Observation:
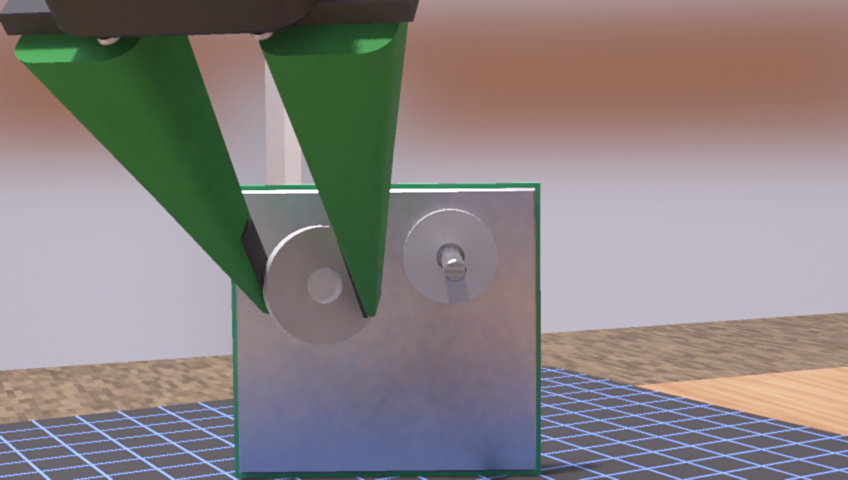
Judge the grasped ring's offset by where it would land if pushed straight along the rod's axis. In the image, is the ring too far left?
Yes
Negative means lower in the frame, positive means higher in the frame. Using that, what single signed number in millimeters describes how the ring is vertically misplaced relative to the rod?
-0.8 mm
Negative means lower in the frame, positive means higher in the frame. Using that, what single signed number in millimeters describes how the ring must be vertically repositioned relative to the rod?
+0.8 mm
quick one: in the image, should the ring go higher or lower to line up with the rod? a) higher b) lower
a
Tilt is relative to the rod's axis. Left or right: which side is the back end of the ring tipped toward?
Right
